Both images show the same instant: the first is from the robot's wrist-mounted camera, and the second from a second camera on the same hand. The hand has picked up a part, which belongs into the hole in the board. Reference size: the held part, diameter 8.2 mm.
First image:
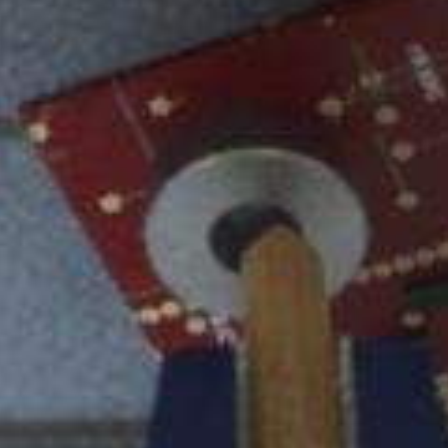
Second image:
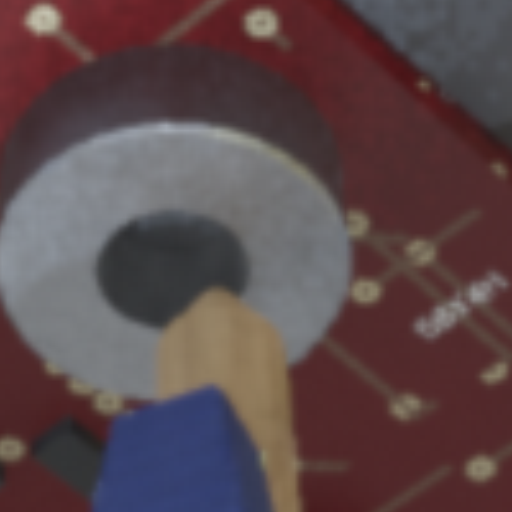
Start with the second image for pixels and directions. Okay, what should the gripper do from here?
Tilt the part's tail end 2.1° towards the camera, pivoting on its leading end. Shift the part 2.9 mm left and 1.3 mm towards the camera. Then push it straight in.
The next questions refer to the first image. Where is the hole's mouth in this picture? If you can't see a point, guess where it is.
(256, 240)
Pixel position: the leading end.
(278, 233)
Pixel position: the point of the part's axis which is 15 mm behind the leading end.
(288, 338)
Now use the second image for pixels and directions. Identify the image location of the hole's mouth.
(172, 271)
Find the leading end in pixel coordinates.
(217, 301)
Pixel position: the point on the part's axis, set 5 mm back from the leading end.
(220, 355)
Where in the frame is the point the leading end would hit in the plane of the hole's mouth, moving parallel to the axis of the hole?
(216, 286)
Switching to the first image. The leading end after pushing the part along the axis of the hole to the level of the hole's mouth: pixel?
(278, 223)
